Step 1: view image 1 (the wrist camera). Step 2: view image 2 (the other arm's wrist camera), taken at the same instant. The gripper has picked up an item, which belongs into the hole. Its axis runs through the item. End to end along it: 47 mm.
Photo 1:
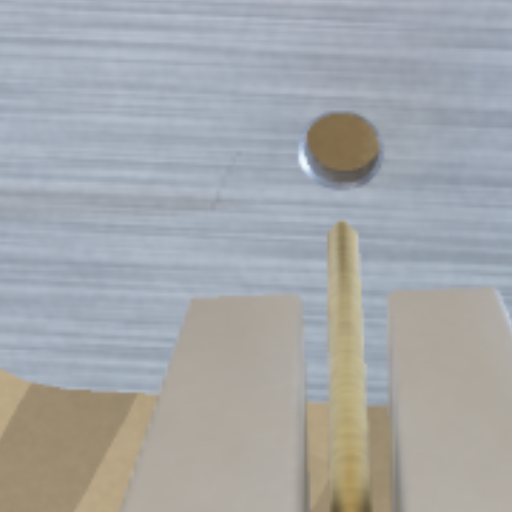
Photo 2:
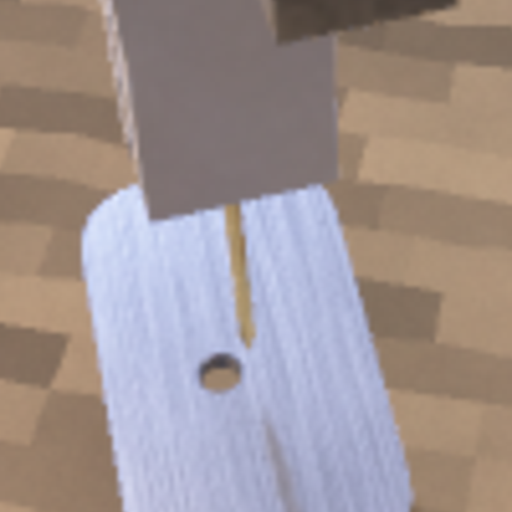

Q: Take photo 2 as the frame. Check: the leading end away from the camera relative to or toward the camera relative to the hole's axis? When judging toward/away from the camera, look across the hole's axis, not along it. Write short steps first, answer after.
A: Photo 2: leading end at (249, 350), hole at (220, 372)
Photo 1: leading end at (341, 220), hole at (341, 150)
Let g be the gap along the axis, d the offset away from photo 2's camera, and s the offset to the right in photo 2
s ≈ 3.6 mm
In photo 2 it looks 2.3 mm out along the axis: 0.56 g + 0.83 d - 0.01 s = 2.3
In photo 1 it looks 1.0 mm across the axis (right is positive): 1.0 d + 0.05 s = 1.0
Solving: g = 3.0 mm, d = 0.8 mm
So: away

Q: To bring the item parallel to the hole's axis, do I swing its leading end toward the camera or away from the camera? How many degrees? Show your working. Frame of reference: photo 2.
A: Leading end at (249, 350)
20 mm back along its center line: (235, 235)
If it were straight, that would be at (241, 246)
The difference has a component of 12.0 px away from the camera
At about 7.23 px/mm, that's 12.0 / 7.23 = 1.7 mm
Its back end leans asin(1.7 / 20) = 5° that way, so its leading end points toward the camera
So: away, 5 degrees
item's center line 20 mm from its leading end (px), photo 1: (346, 359)
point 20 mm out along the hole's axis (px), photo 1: (314, 281)
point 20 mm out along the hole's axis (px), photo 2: (211, 271)
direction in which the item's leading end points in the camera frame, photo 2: [0.04, 0.74, 0.68]
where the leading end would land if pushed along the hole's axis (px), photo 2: (250, 364)
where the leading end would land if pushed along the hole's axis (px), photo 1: (345, 202)
